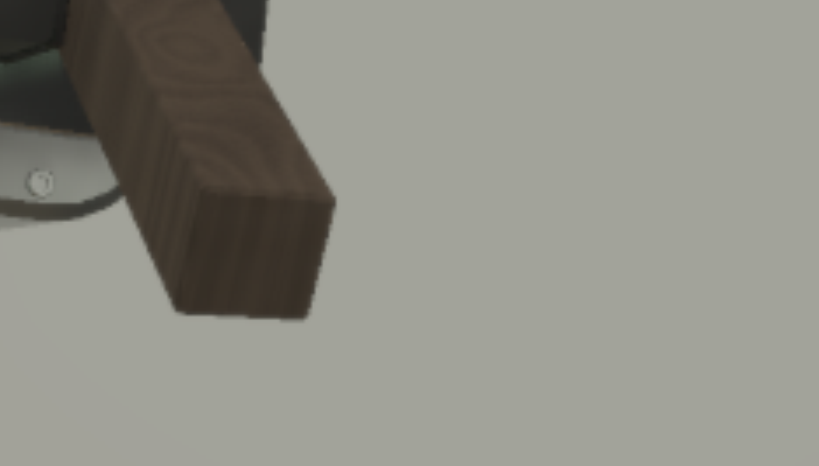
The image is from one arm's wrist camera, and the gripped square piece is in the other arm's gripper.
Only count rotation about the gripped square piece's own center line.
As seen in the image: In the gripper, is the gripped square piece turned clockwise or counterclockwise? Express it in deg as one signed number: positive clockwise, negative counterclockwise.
-4
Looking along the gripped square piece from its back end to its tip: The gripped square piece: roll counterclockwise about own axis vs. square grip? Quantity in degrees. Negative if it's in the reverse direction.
-4
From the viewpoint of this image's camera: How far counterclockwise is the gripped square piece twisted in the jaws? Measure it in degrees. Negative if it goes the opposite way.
4
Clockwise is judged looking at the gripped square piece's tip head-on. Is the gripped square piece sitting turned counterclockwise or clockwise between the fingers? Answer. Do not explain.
counterclockwise
